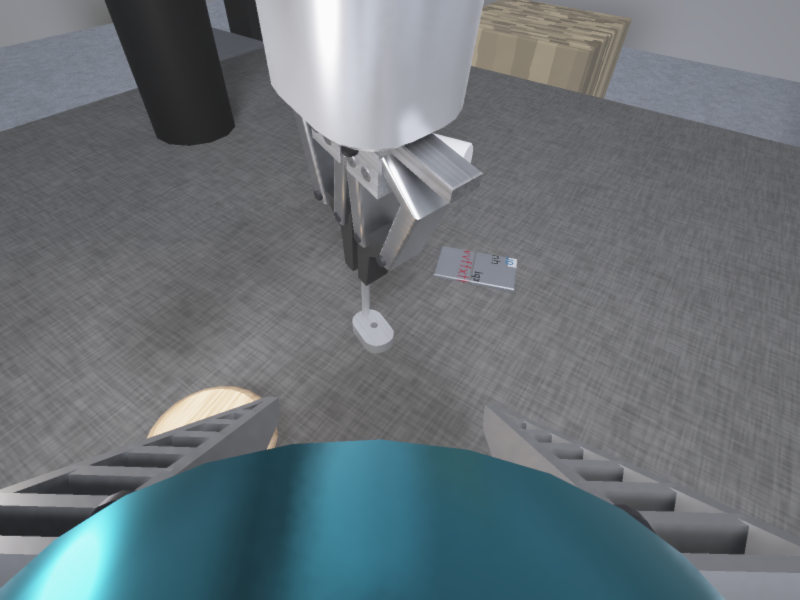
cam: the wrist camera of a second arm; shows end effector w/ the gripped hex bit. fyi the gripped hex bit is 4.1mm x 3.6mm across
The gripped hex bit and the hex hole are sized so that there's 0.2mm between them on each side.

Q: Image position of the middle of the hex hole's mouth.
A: (374, 325)

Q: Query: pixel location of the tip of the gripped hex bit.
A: (365, 313)

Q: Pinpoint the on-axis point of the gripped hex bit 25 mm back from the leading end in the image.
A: (365, 288)

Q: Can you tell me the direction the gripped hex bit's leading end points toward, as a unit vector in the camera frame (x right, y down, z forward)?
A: [-0.06, 0.55, 0.84]

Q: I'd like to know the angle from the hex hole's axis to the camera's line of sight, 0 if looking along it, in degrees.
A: 41°

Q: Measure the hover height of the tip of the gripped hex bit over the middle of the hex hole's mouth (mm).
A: 7.0 mm

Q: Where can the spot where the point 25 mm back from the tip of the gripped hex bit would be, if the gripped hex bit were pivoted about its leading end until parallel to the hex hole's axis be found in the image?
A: (364, 281)

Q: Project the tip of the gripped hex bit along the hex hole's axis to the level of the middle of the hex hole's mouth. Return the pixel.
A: (366, 322)

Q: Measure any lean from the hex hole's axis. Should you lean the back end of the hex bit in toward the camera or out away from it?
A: away

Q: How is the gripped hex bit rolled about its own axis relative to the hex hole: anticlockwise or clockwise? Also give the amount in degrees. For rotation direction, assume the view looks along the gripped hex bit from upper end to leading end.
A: Unclear from this view: probably between 13° clockwise and 30° anticlockwise. I'd look again from closer, or from another side.

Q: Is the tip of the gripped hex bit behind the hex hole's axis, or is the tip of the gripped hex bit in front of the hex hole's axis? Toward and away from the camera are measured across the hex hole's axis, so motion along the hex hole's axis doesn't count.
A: behind

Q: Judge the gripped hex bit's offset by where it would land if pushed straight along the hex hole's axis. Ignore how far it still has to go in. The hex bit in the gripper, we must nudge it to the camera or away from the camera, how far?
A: To the camera, 2.5 mm.

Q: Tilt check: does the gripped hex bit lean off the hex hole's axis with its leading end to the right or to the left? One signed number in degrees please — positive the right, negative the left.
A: -1
